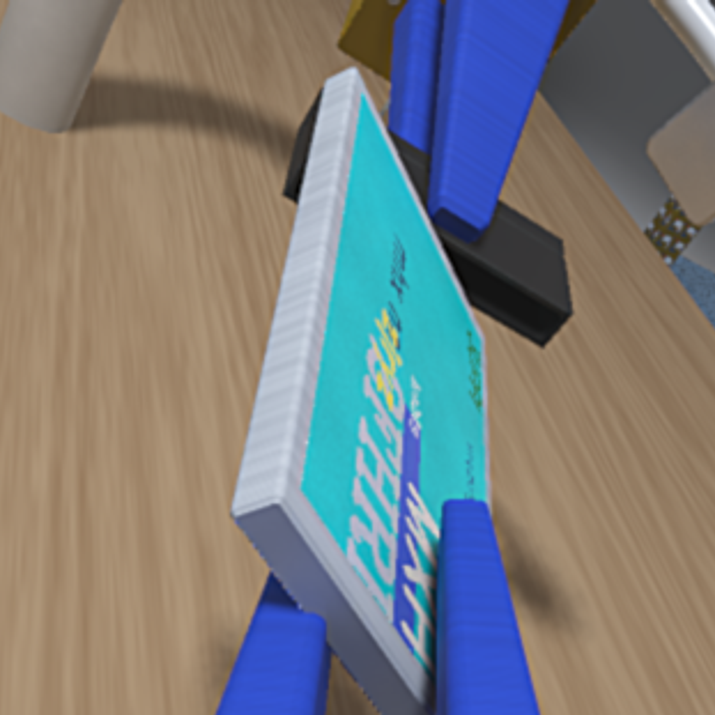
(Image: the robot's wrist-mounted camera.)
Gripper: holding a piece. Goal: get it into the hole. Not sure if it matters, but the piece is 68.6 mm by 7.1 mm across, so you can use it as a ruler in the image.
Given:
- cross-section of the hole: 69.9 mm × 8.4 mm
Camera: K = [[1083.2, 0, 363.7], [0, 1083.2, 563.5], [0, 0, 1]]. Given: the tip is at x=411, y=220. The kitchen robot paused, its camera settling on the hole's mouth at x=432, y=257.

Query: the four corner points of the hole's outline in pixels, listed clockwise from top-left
x=310, y=163, x=563, y=316, x=542, y=341, x=291, y=193
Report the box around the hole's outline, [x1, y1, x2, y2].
[291, 163, 563, 341]
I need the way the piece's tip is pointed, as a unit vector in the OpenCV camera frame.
[0.06, -0.70, 0.71]
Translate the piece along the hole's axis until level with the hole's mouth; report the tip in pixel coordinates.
x=413, y=198
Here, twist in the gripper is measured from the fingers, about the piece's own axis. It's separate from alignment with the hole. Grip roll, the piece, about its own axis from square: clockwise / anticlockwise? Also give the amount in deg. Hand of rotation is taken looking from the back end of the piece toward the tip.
27.8° anticlockwise
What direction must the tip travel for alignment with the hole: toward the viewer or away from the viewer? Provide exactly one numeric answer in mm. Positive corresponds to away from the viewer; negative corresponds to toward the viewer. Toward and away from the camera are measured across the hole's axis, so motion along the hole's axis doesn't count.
14
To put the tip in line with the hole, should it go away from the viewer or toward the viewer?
away
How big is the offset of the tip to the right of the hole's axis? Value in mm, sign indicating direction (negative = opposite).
-5
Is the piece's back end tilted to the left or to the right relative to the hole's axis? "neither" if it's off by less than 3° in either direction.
neither
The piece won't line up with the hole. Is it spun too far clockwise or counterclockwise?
It's spun 32.5° too far clockwise.
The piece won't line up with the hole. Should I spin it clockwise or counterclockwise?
Spin it 32.5° counterclockwise.
